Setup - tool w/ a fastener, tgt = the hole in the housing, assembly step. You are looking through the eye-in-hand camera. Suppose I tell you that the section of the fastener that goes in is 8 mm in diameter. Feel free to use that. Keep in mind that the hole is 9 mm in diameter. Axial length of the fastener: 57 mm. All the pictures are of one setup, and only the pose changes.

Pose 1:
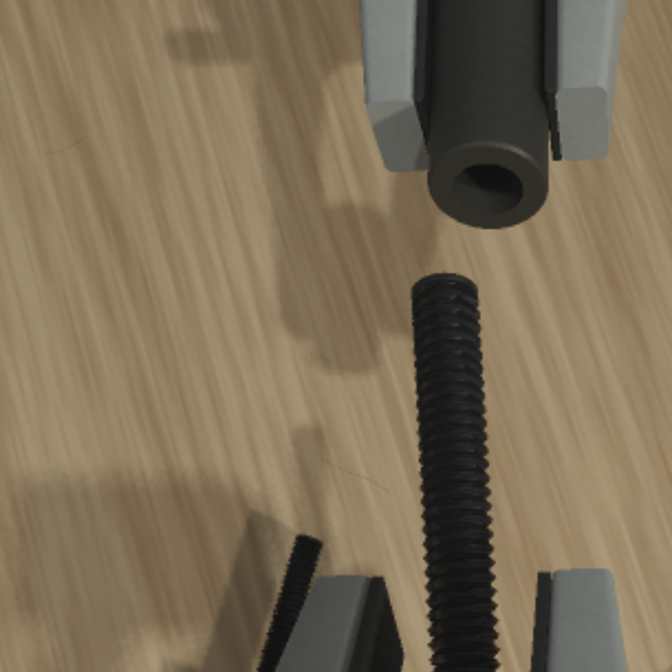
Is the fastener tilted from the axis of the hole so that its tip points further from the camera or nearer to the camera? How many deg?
nearer, 5 degrees
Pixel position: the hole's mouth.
(488, 190)

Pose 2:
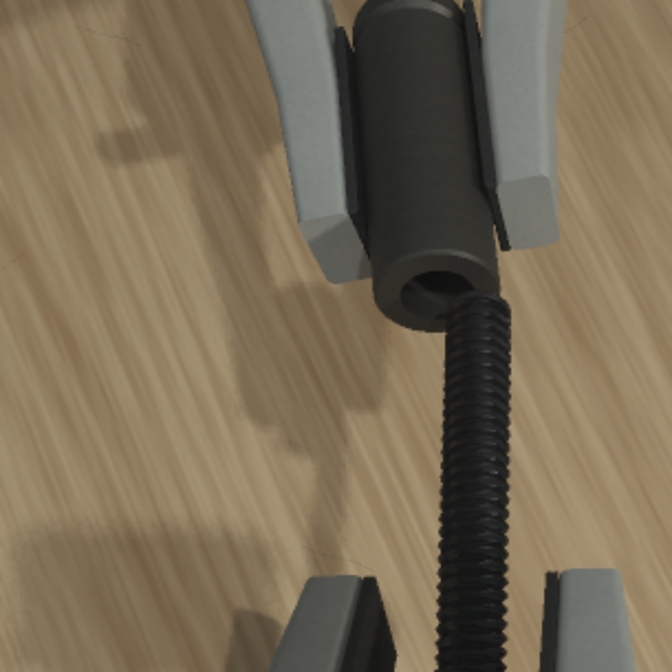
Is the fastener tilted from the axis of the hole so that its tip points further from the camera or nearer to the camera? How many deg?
nearer, 1 degree
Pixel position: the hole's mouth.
(437, 295)

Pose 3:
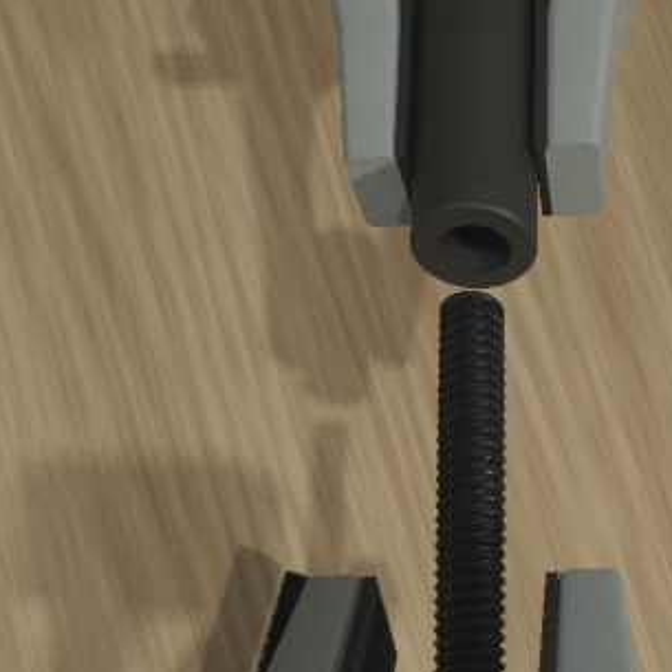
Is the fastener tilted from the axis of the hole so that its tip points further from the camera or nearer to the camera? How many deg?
0 degrees
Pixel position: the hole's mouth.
(474, 250)

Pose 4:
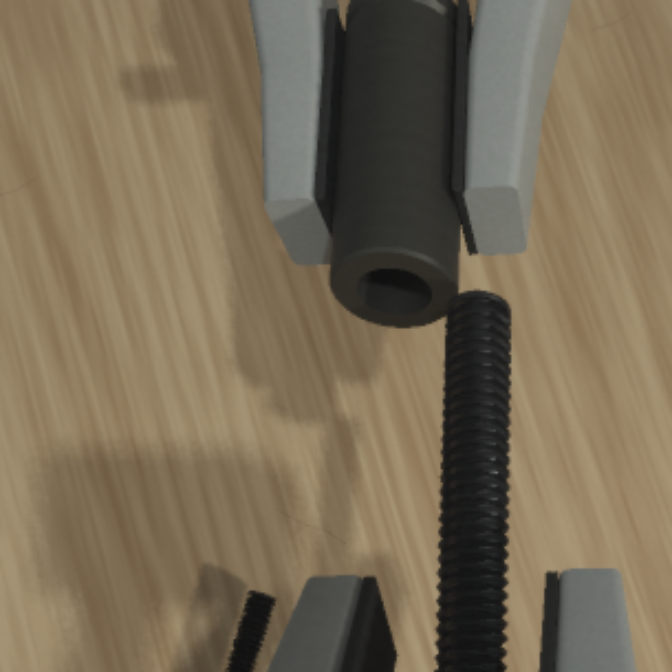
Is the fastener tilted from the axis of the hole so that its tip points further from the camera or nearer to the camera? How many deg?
0 degrees
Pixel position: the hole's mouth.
(394, 292)

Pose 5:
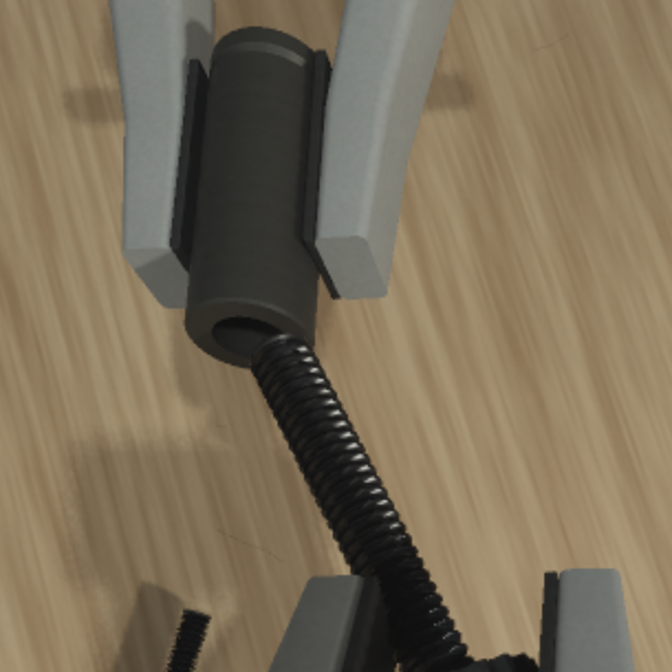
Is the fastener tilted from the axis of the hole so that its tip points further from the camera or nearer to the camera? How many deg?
further, 12 degrees
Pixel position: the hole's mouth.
(250, 338)

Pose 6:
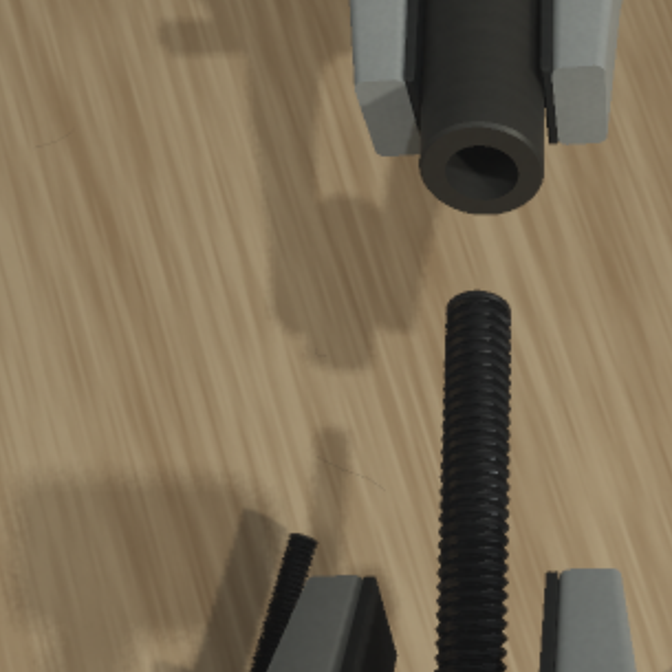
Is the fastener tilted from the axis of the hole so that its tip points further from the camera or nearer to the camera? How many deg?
0 degrees
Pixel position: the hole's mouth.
(481, 173)

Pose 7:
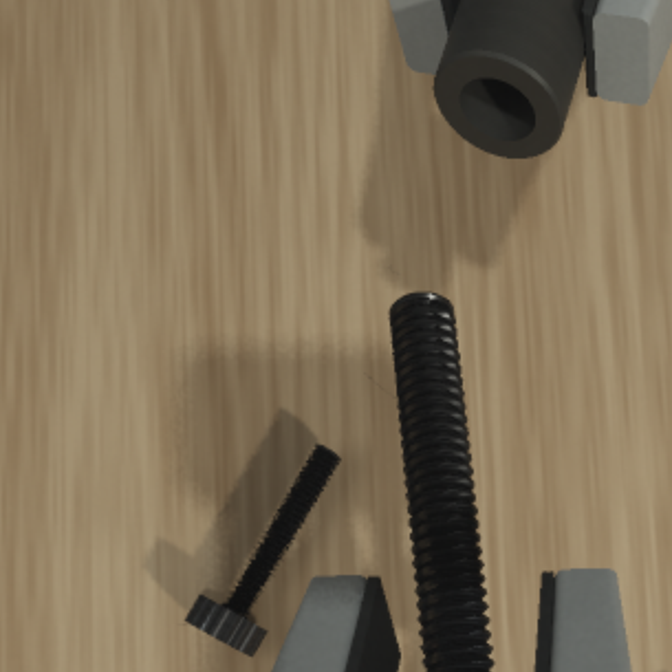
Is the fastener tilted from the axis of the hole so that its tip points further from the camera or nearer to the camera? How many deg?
further, 8 degrees
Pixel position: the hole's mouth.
(497, 110)

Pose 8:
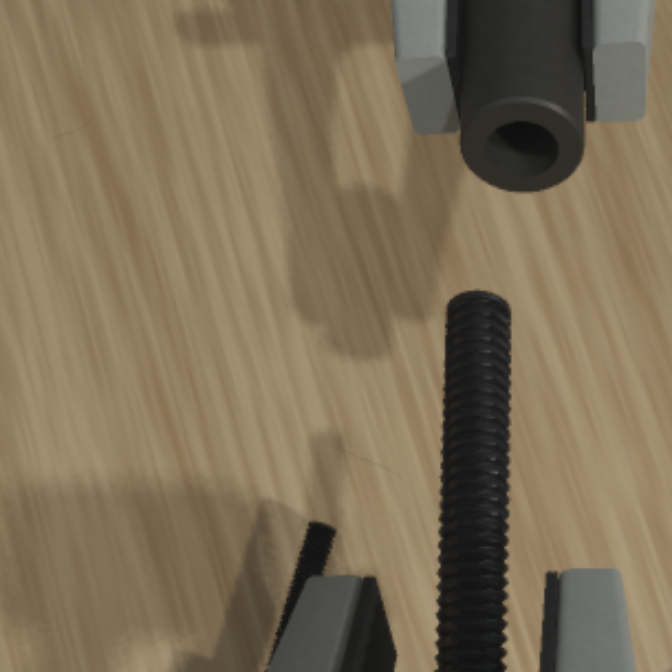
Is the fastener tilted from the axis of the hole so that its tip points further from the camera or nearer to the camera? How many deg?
0 degrees
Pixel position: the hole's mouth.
(522, 150)
